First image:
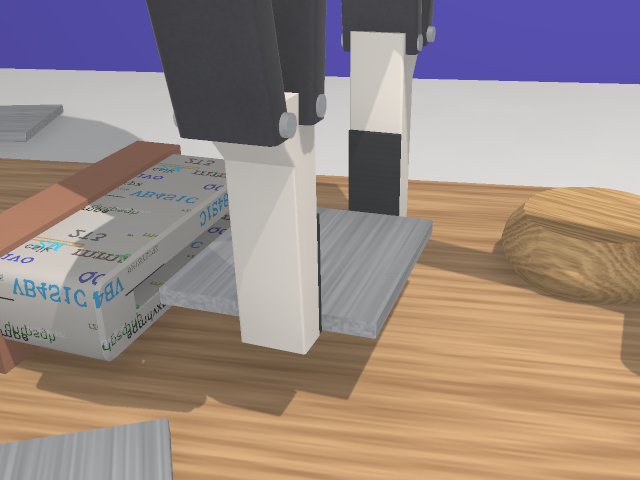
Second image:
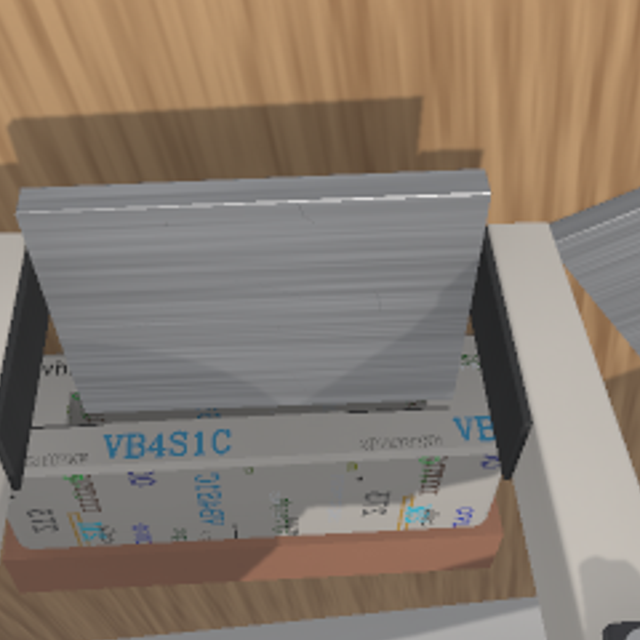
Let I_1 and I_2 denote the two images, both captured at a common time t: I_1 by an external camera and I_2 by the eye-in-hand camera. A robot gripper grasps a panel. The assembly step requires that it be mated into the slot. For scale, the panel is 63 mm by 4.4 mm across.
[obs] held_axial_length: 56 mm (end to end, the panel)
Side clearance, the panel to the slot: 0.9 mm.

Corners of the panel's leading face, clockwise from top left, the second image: [88, 389], [448, 376], [453, 399], [85, 413]
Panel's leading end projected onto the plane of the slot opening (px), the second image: [269, 418]
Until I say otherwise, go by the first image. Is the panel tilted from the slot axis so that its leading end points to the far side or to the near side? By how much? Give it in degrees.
1° to the near side
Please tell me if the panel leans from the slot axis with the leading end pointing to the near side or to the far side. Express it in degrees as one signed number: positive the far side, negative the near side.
-1
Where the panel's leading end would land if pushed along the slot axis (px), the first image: [189, 241]
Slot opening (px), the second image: [247, 398]
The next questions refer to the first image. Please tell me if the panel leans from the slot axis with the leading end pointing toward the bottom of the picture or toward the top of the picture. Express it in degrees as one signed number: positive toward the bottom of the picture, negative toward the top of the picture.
+1
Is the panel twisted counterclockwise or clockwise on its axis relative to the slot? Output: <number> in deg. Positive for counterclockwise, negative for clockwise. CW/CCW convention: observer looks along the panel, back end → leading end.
-1
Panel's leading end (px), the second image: [268, 394]
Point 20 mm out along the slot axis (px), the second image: [244, 340]
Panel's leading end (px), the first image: [215, 245]
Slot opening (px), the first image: [197, 248]
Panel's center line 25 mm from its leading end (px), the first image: [297, 256]
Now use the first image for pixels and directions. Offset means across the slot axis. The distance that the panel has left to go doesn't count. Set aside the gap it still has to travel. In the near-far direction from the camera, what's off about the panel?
It's too near the camera.
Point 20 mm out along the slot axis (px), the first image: [258, 257]
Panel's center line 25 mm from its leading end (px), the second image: [262, 316]
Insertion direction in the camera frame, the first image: [-0.93, -0.13, 0.33]
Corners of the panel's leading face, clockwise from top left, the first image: [158, 288], [259, 200], [260, 213], [159, 303]
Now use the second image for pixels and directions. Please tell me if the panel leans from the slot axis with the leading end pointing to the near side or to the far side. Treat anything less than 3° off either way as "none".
none
